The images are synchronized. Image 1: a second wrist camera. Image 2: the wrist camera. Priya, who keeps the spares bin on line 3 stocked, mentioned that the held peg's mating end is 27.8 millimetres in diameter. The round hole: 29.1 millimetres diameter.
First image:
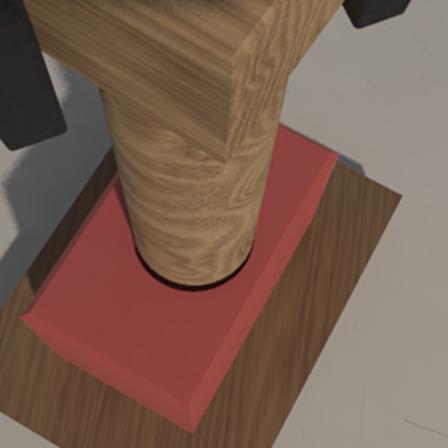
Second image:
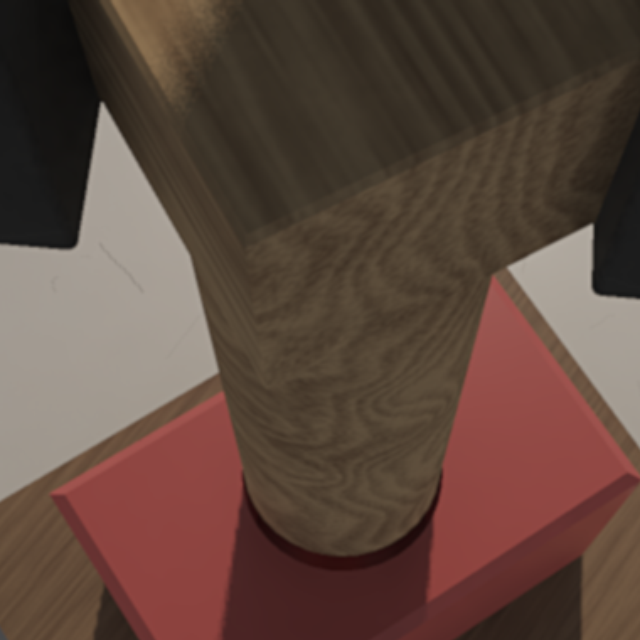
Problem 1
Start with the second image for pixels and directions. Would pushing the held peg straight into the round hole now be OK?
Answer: Yes. It's lined up and straight, so guide it straight in.
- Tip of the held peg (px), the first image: (194, 226)
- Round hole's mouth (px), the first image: (193, 232)
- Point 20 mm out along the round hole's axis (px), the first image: (193, 202)
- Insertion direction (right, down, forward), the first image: [-0.04, 0.33, 0.94]
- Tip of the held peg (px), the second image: (342, 459)
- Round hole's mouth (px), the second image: (342, 473)
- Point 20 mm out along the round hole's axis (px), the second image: (343, 428)
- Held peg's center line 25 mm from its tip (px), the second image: (342, 398)
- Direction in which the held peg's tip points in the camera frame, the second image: [-0.05, 0.26, 0.96]
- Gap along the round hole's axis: 5.2 mm
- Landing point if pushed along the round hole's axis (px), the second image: (342, 470)
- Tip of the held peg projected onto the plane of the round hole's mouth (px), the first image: (194, 233)
